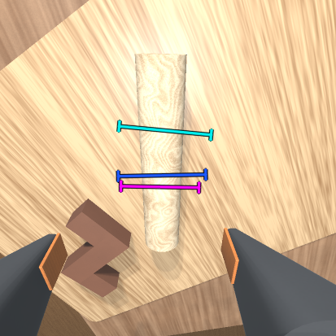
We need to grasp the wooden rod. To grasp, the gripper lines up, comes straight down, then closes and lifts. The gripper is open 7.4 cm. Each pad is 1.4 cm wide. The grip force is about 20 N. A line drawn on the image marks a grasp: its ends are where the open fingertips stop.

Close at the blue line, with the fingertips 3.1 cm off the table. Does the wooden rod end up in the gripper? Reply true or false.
false
